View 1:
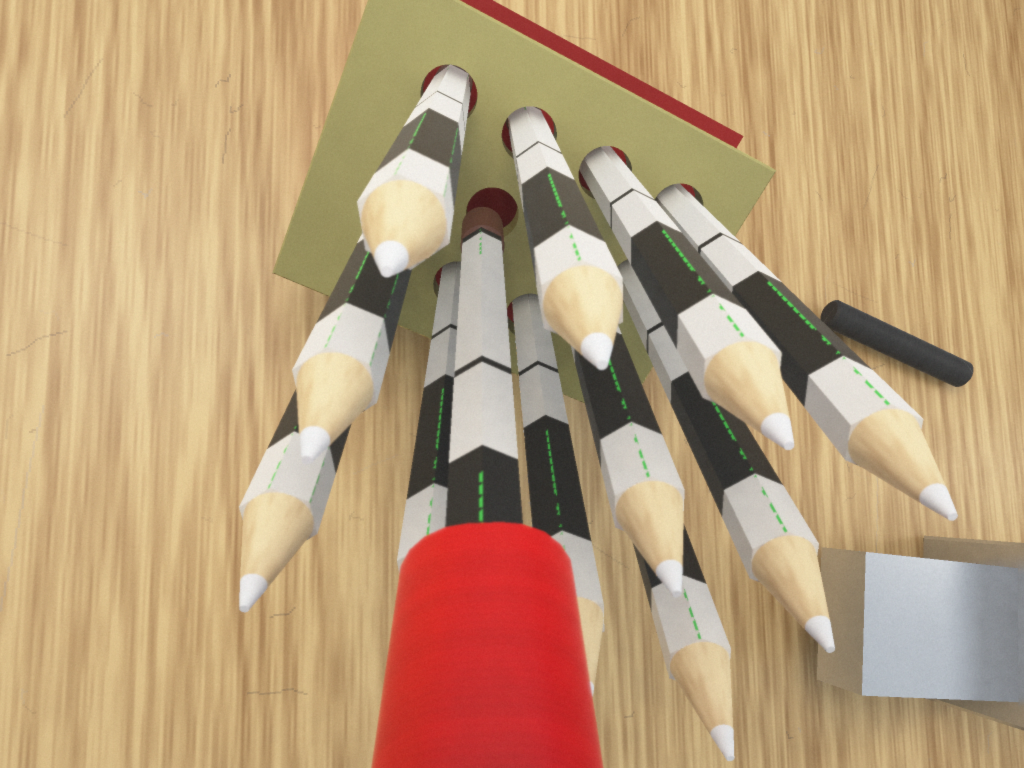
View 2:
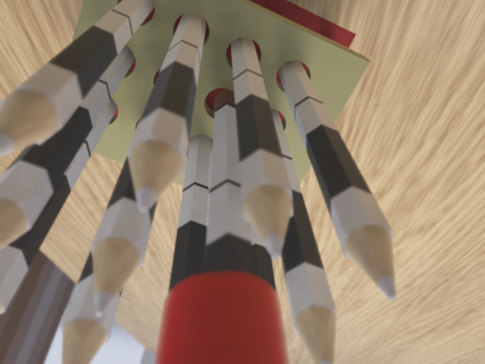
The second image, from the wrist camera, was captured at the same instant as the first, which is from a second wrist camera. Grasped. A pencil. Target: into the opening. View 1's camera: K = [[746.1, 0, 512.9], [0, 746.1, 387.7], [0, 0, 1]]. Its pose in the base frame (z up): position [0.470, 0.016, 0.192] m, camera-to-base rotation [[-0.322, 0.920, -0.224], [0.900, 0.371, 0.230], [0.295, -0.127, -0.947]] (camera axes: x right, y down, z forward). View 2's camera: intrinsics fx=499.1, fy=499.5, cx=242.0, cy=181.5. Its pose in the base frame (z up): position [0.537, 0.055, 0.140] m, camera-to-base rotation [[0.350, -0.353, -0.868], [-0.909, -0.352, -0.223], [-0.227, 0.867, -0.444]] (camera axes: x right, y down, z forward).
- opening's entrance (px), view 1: (492, 213)
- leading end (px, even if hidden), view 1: (482, 225)
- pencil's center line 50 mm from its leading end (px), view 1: (483, 331)
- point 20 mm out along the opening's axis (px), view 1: (493, 242)
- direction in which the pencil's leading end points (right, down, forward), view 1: [-0.04, -0.50, 0.86]
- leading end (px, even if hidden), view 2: (227, 102)
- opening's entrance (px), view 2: (221, 104)
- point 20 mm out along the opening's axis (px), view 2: (221, 127)
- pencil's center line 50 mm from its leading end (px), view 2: (228, 165)
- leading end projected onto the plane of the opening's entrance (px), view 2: (227, 99)
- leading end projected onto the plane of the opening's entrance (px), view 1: (482, 221)

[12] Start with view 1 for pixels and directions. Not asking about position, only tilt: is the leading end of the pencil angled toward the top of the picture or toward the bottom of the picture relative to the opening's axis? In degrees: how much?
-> up, 2°

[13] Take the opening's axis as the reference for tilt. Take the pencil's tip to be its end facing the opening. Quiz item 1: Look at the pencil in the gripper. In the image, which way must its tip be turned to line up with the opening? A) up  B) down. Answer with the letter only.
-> B

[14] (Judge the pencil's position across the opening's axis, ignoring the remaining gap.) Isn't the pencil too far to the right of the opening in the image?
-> No

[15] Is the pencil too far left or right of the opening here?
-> left

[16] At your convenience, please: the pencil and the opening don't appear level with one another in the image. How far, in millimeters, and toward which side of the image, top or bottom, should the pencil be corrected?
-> Toward the top, 2 mm

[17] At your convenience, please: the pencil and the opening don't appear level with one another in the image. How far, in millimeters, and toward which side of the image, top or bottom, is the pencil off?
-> Toward the bottom, 2 mm

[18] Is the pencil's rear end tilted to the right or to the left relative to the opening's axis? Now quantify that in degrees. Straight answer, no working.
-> 0°

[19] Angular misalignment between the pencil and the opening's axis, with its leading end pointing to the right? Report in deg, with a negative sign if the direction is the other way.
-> 0

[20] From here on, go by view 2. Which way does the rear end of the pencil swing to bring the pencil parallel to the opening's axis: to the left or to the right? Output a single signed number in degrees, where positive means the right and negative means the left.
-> 0

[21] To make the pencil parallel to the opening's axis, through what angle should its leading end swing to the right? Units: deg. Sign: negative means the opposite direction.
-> 0
